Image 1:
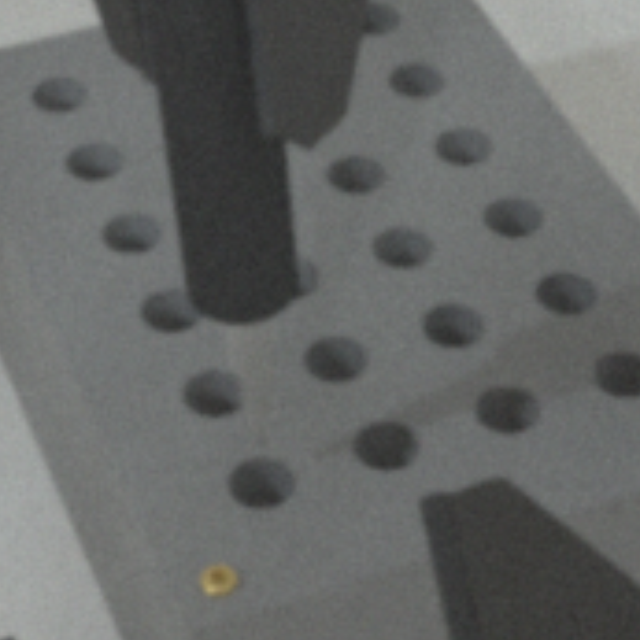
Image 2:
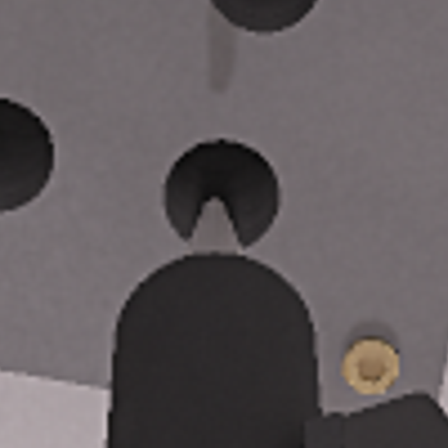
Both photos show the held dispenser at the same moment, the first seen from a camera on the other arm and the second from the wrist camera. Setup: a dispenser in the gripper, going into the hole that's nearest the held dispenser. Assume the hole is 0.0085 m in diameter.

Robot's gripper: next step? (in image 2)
Tilt the dispenser's back end 5° toward the top of the picture, pivoting on its leading end. Shift the dispenser 0.6 mm toward the bottom of the picture. Then guide it straight in.
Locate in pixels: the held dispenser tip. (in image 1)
[262, 443]
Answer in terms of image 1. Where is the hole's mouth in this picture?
[261, 483]
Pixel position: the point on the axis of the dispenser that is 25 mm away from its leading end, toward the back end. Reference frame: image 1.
[244, 299]
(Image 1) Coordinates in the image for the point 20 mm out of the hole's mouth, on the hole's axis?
[258, 366]
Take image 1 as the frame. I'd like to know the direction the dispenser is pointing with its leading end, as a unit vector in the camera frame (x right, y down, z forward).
[0.06, 0.68, 0.73]
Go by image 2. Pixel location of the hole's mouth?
[221, 196]
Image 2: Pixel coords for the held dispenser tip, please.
[214, 209]
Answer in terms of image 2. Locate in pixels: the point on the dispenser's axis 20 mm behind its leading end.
[214, 306]
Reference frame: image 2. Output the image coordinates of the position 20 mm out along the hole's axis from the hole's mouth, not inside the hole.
[218, 266]
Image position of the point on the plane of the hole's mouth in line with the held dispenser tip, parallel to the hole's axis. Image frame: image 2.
[215, 189]
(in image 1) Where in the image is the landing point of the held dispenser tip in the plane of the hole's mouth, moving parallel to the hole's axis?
[263, 478]
